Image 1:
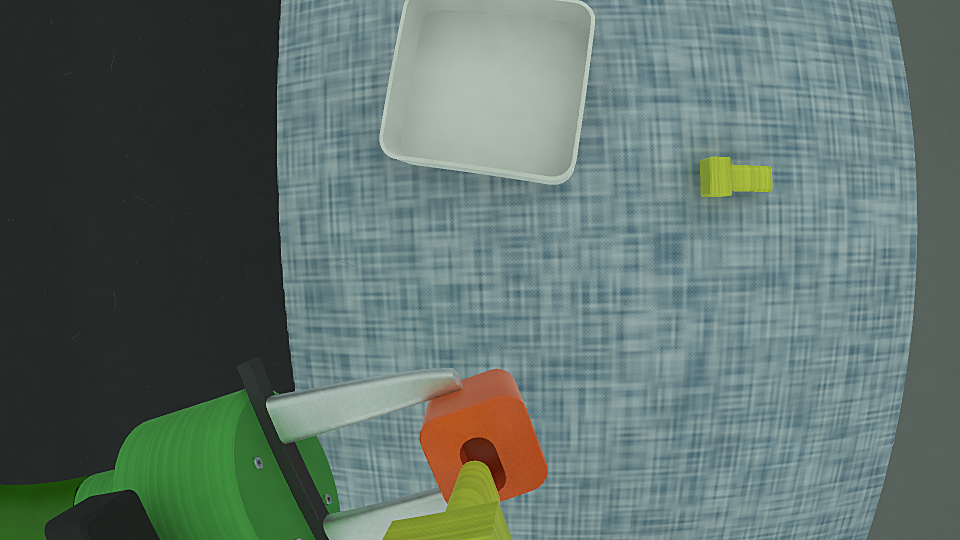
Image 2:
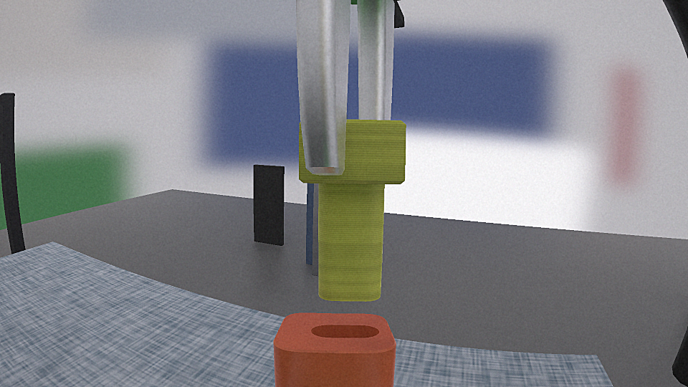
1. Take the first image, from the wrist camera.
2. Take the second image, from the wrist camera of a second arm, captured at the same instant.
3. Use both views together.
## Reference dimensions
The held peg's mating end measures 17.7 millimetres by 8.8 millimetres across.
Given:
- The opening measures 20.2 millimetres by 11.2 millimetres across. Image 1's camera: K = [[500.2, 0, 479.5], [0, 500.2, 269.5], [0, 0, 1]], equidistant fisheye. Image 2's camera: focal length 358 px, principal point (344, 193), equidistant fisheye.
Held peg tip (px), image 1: (480, 487)
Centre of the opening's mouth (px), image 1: (483, 466)
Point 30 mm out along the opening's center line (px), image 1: (487, 512)
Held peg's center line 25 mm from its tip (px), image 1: (467, 534)
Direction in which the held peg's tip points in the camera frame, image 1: [0.12, -0.07, 0.99]
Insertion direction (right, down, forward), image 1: [-0.03, -0.02, 1.00]
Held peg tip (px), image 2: (349, 295)
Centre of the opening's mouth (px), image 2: (345, 331)
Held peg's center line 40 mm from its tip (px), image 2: (352, 152)
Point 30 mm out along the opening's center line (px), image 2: (347, 231)
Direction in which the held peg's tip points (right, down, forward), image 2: [-0.01, 0.99, 0.12]
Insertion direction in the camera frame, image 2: [-0.02, 1.00, -0.03]
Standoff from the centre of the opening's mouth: 12 mm
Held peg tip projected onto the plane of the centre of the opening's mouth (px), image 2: (348, 333)
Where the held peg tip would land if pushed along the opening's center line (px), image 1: (479, 471)
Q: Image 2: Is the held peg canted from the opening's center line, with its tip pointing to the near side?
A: No
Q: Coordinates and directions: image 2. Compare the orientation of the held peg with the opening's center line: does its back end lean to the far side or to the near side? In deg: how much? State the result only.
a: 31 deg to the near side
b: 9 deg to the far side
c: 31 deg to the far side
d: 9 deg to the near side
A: d
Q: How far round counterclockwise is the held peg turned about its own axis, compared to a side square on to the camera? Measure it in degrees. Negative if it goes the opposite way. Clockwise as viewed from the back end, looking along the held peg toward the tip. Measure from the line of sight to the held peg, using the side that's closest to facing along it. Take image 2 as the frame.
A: 0
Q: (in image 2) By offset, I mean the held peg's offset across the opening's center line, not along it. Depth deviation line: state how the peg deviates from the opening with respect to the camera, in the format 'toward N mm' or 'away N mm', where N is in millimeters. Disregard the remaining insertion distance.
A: toward 2 mm
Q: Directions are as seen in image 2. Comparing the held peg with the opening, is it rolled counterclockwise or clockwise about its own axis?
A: Clockwise
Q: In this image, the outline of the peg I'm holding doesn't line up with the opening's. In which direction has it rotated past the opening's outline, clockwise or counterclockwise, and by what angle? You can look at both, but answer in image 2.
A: Clockwise, 2°.
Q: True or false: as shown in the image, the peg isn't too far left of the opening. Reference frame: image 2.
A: True
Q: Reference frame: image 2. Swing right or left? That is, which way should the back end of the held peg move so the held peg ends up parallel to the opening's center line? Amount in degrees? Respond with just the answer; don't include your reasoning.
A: 0 deg
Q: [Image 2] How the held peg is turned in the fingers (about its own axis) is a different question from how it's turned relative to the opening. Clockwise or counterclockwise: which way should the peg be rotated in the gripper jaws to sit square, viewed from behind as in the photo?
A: Clockwise
